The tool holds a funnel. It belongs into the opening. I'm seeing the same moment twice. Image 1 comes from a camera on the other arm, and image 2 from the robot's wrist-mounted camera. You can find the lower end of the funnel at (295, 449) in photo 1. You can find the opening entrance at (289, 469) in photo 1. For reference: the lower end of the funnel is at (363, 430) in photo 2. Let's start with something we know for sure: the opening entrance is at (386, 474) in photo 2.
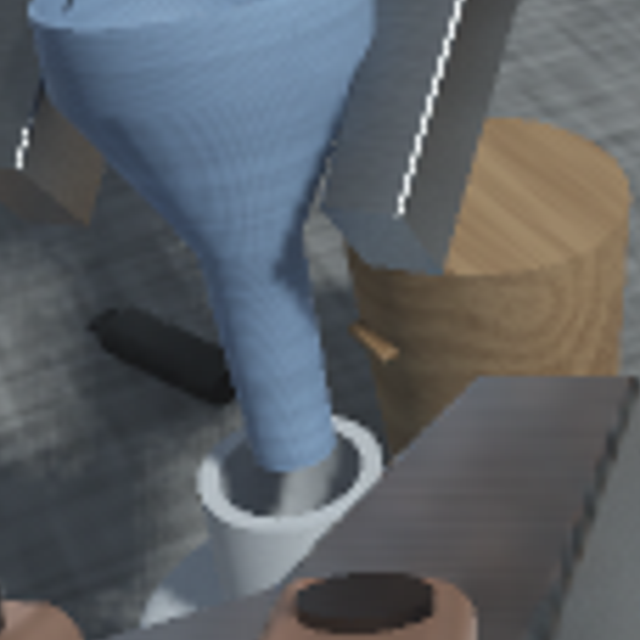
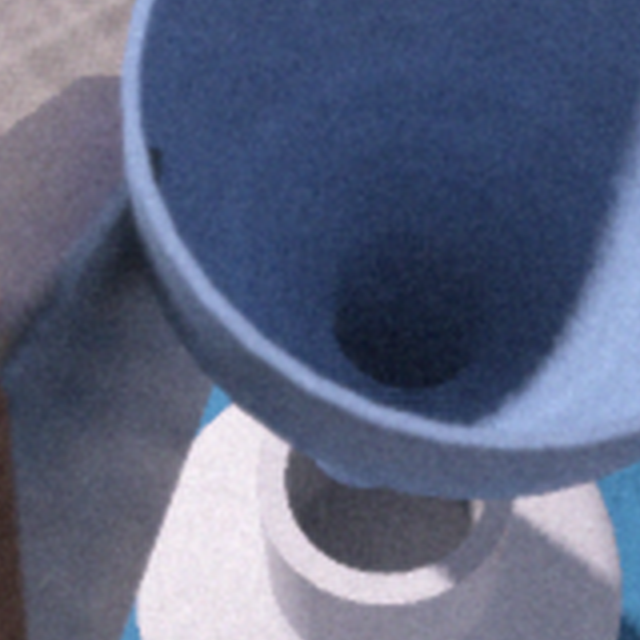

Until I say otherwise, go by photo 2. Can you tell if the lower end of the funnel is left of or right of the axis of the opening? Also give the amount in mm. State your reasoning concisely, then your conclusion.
Tip at (363, 430), opening at (386, 474)
Gap along the axis ≈ 5.4 mm
Pushed straight in, it lands at (363, 453)
Its miss has a component of 24.2 px left
Scale that way ≈ 10.59 px/mm
Offset = 24.2 / 10.59 = 2.3 mm
Answer: Left, 2.3 mm
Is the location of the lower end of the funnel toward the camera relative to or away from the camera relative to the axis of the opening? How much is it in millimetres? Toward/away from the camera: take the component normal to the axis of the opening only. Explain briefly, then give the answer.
Photo 2: tip at (363, 430), opening at (386, 474)
Photo 1: tip at (295, 449), opening at (289, 469)
Let g be the gap along the axis, d the offset away from photo 2's camera, and s the offset to the right in photo 2
s ≈ -2.3 mm
In photo 2 it looks 3.9 mm out along the axis: 0.37 g + 0.93 d + 0.02 s = 3.9
In photo 1 it looks 2.5 mm out along the axis: 0.79 g - 0.55 d + 0.27 s = 2.5
Solving: g = 5.4 mm, d = 2.1 mm
Answer: Away, 2.1 mm
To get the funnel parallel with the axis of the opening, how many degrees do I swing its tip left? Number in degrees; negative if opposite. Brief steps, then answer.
Tip at (363, 430)
50 mm back along its center line: (455, 196)
If it were straight, that would be at (368, 110)
The difference has a component of 88.7 px right
At about 15.91 px/mm, that's 88.7 / 15.91 = 5.6 mm
Its tail end leans asin(5.6 / 50) = 6° that way, so its tip points left
Answer: -6
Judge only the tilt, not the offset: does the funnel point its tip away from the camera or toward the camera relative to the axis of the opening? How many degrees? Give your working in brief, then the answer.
If it were straight, the funnel would be seen about 24° from end-on
It's seen about 18° from end-on
Its tail end leans 24 - 18 = 6° toward the camera, so its tip points away from the camera
Answer: Away, 6 deg
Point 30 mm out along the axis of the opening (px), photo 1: (257, 277)
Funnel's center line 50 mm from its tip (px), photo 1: (217, 80)
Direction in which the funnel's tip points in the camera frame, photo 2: [-0.16, 0.45, 0.88]
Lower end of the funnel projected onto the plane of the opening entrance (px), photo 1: (300, 481)
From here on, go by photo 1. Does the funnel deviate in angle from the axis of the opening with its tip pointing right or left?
Right
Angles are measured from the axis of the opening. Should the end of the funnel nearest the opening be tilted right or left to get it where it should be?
left
